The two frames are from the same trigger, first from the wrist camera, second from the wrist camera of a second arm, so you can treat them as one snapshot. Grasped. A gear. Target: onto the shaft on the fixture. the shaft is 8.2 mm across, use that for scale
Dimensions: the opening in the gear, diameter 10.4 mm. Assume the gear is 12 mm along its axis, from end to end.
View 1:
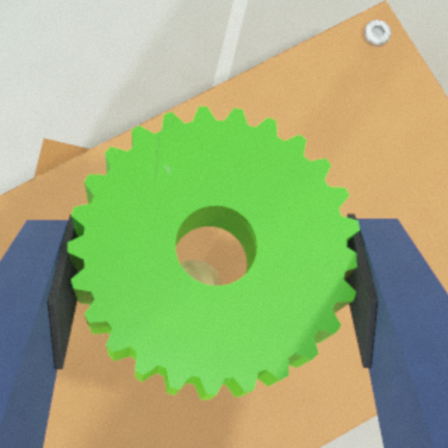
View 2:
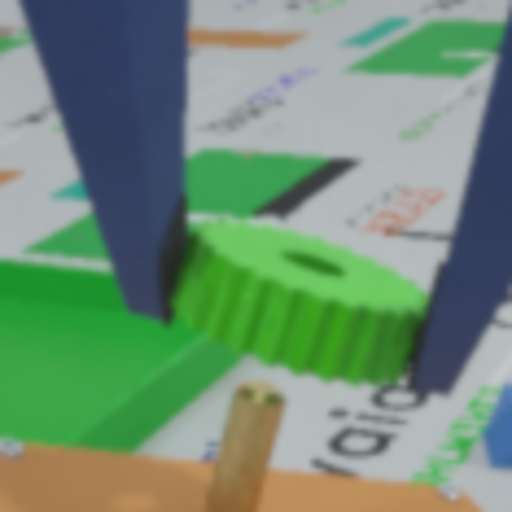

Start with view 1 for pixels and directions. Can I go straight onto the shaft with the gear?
No. Tilt the gear's rear end 3 degrees left, pivoting on its leading end. Shift the gear 0.2 cm left and 0.2 cm down in the image. Then slide it straight on.
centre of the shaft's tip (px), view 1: [194, 285]
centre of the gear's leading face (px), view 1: [209, 263]
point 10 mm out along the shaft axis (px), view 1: [195, 272]
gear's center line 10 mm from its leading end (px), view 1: [215, 248]
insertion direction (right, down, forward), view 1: [-0.03, 0.23, 0.97]
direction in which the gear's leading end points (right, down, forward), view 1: [-0.08, 0.23, 0.97]
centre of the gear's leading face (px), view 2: [290, 335]
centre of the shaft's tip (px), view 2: [262, 387]
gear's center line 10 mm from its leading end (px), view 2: [310, 274]
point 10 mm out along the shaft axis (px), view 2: [278, 326]
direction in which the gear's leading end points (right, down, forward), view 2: [-0.31, 0.90, 0.29]
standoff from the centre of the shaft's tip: 0.9 cm
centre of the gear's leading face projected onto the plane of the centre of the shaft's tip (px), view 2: [276, 388]
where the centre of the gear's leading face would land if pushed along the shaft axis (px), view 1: [207, 274]

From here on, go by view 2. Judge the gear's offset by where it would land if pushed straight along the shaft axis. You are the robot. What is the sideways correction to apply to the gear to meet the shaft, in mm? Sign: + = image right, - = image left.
-2 mm

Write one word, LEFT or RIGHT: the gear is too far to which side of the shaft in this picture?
RIGHT
